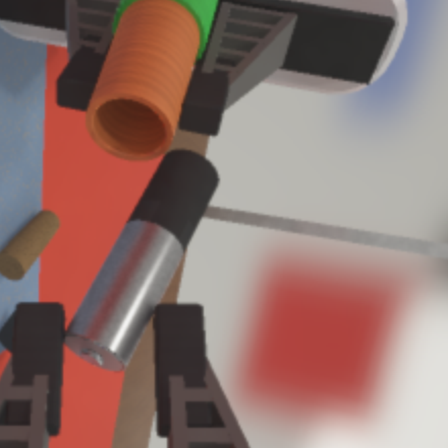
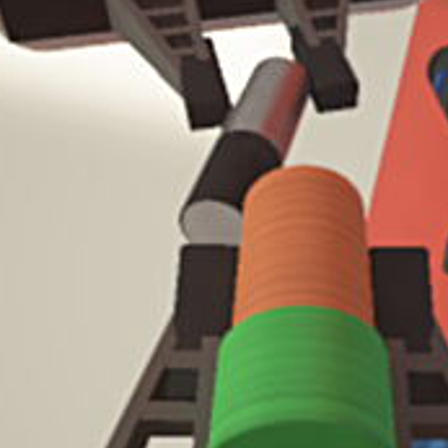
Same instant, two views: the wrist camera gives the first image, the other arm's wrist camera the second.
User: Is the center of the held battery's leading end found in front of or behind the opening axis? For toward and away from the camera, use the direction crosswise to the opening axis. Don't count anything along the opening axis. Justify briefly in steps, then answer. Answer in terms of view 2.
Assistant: View 2: tip at (216, 229), opening at (304, 213)
View 1: tip at (190, 171), opening at (128, 129)
Let g be the gap along the axis, d the offset away from view 2's camera, and s the offset to the right in view 2
s ≈ -14.8 mm
In view 2 it looks -3.1 mm out along the axis: 0.66 g - 0.75 d - 0.07 s = -3.1
In view 1 it looks 4.2 mm out along the axis: 0.74 g + 0.65 d + 0.19 s = 4.2
Solving: g = 2.6 mm, d = 7.8 mm
Answer: behind
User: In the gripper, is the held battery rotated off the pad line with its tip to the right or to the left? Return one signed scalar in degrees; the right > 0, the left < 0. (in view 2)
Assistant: -25
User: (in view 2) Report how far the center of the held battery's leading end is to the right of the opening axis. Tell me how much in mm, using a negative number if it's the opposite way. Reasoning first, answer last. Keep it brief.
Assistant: Tip at (216, 229), opening at (304, 213)
Gap along the axis ≈ 2.7 mm
Pushed straight in, it lands at (215, 240)
Its miss has a component of 86.7 px to the left
Scale that way ≈ 5.86 px/mm
Offset = 86.7 / 5.86 = 14.8 mm
Answer: -14.8
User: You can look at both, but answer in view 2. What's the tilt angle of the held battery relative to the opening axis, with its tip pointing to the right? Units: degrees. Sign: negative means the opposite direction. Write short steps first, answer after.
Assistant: Tip at (216, 229)
50 mm back along its center line: (280, 84)
If it were straight, that would be at (236, 79)
The difference has a component of 44.0 px to the right
At about 4.47 px/mm, that's 44.0 / 4.47 = 9.8 mm
Its tail end leans asin(9.8 / 50) = 11° that way, so its tip points to the left
Answer: -11
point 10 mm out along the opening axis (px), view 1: (117, 164)
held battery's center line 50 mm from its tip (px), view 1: (92, 354)
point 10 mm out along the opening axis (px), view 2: (304, 175)
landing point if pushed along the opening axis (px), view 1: (192, 162)
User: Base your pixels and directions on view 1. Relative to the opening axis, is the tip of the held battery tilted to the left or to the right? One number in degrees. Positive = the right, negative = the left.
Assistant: +11
